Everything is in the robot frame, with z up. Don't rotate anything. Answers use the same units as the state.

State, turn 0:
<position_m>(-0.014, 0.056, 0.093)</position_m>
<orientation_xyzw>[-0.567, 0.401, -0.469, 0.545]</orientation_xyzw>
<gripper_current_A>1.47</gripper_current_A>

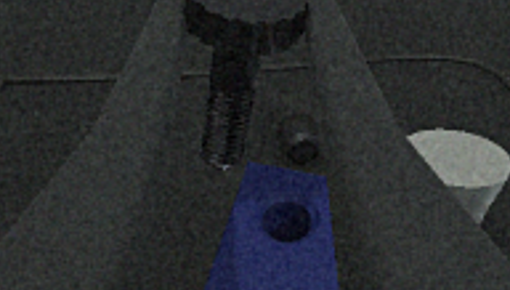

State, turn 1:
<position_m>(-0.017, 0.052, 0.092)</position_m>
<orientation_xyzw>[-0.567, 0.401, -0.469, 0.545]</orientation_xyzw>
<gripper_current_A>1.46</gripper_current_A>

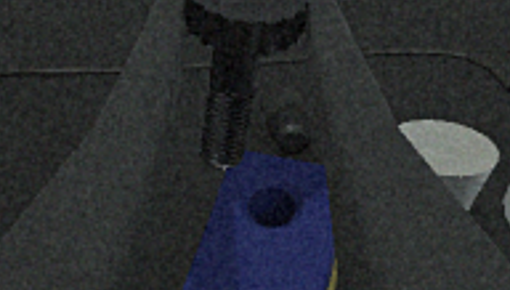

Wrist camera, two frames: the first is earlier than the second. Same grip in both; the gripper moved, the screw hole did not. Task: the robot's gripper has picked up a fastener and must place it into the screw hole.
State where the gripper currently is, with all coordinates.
(-0.017, 0.052, 0.092)
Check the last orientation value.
[-0.567, 0.401, -0.469, 0.545]
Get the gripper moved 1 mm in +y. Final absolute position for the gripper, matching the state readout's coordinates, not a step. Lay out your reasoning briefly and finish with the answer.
Now at (-0.017, 0.052, 0.092)
Move by (0.000, 0.001, 0.000)
x: -0.017 + 0.000 = -0.017
y: 0.052 + 0.001 = 0.053
z: 0.092 + 0.000 = 0.092
Final answer: (-0.017, 0.053, 0.092)
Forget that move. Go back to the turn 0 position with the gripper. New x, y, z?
(-0.014, 0.056, 0.093)
